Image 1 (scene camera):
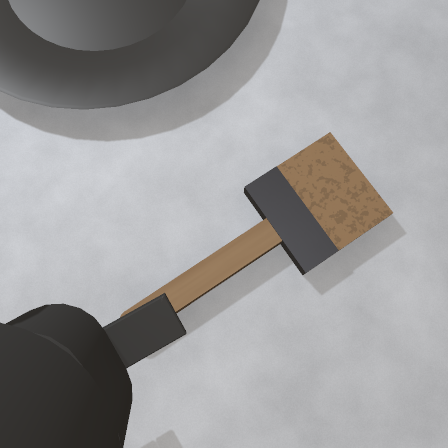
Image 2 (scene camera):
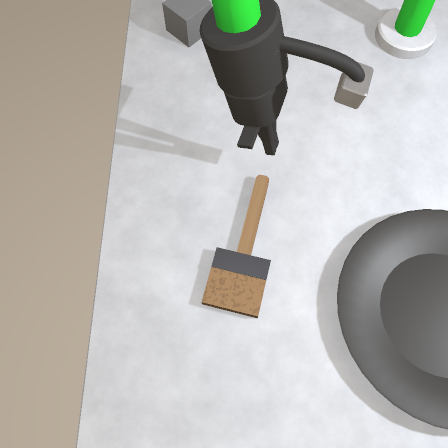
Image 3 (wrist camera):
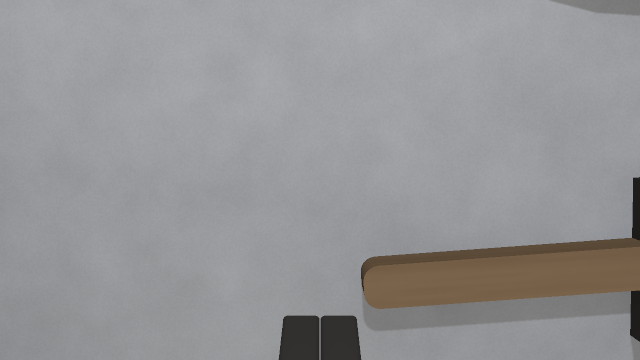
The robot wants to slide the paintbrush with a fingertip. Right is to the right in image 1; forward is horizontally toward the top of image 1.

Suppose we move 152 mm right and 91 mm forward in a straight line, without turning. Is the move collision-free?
Yes.
